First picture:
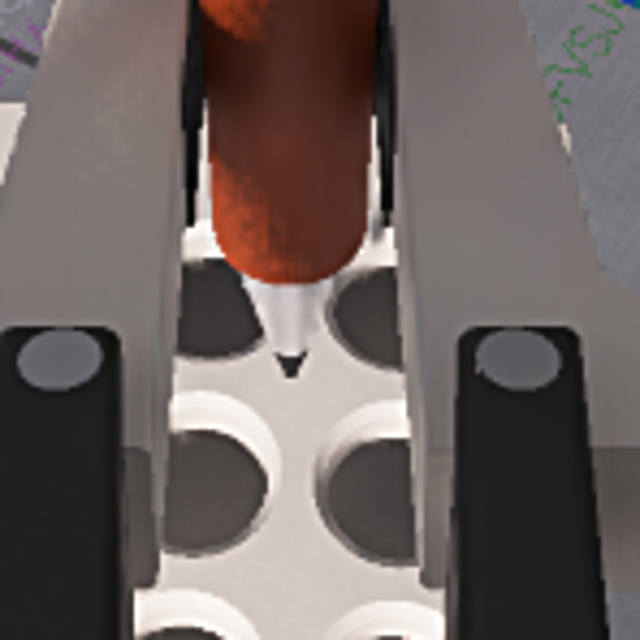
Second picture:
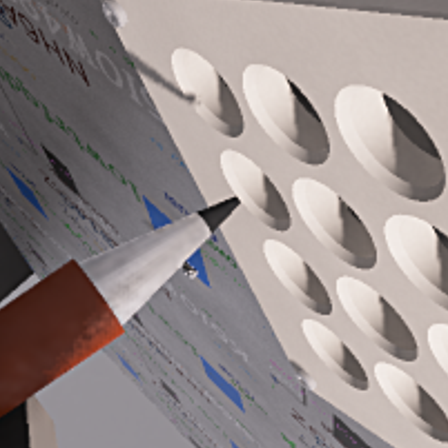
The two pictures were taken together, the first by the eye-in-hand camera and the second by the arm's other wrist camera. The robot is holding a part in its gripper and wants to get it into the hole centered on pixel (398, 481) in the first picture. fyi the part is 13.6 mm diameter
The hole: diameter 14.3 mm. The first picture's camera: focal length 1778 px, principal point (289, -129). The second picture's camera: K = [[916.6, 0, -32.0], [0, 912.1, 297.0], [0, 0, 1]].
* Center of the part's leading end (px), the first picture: (290, 372)
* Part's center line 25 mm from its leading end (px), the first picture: (290, 220)
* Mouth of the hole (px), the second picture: (284, 115)
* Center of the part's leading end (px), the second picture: (238, 199)
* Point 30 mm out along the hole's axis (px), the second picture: (110, 246)
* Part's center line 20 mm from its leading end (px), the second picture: (126, 276)
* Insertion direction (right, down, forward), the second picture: [0.80, -0.60, 0.04]
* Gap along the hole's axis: 8.4 mm
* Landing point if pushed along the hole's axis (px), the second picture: (282, 166)
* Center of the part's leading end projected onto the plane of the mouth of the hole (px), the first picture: (290, 409)
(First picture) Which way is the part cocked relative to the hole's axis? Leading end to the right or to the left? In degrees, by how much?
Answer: 1° right
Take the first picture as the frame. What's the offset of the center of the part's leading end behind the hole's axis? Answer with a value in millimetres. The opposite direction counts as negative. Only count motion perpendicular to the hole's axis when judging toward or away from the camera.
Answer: 6.7
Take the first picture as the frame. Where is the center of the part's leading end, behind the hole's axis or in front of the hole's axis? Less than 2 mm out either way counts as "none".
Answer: Behind
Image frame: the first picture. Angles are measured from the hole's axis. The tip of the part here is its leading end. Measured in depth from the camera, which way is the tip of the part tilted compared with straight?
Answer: Toward the camera
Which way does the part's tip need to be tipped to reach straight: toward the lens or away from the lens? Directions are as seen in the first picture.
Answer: Away from the lens, by 6°.
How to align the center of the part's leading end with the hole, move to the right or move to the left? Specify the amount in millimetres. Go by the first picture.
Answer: 11.0 mm right
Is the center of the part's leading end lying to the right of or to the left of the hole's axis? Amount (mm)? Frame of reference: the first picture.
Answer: 11.0 mm left
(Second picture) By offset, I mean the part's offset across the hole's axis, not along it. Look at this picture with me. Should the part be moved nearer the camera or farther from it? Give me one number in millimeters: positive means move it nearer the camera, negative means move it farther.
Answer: +11.6 mm
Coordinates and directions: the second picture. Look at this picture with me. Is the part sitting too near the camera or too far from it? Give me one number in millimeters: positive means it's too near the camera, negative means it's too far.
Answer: -11.6 mm
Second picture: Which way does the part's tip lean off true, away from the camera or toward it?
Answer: Toward
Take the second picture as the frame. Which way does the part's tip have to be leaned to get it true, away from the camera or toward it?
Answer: Away
